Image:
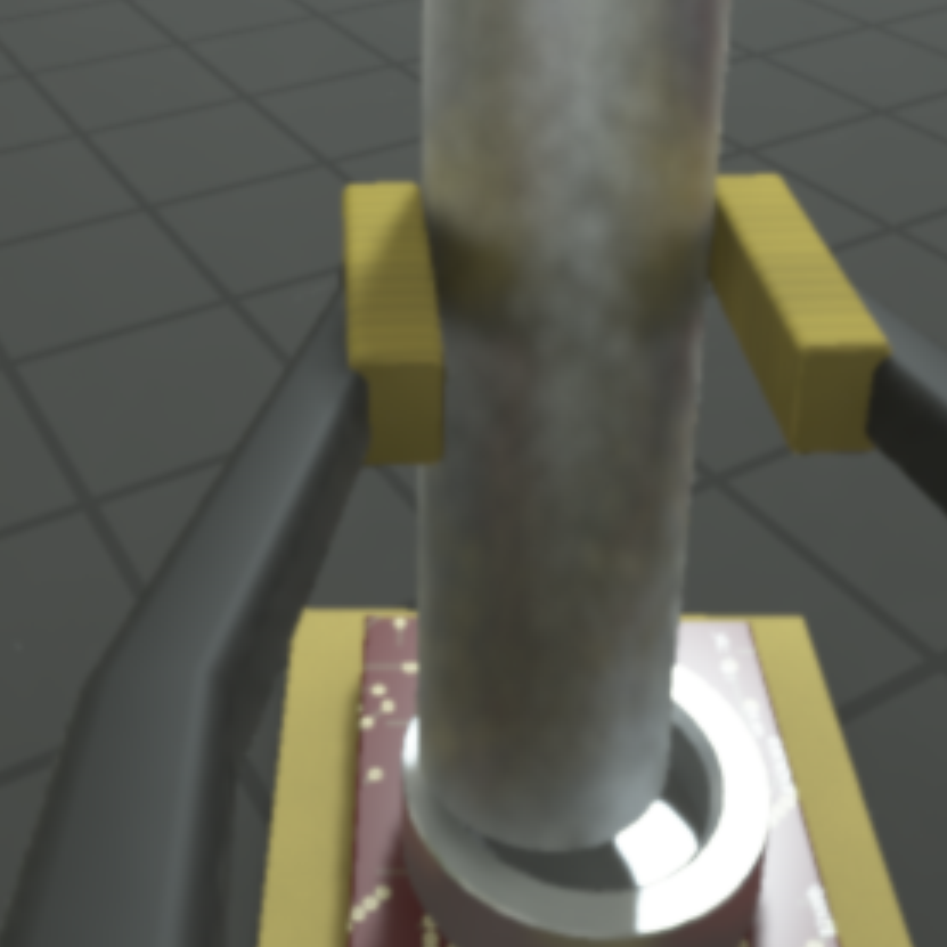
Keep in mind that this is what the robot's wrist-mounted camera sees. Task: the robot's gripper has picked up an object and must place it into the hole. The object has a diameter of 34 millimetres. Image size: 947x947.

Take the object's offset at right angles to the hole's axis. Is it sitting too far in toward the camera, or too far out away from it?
Too far out away from it
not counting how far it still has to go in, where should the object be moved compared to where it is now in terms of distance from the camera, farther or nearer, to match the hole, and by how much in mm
nearer, 0.9 mm
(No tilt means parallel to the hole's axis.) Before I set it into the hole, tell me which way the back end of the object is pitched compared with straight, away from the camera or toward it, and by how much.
Away from the camera by 2°
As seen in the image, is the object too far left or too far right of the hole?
Too far left
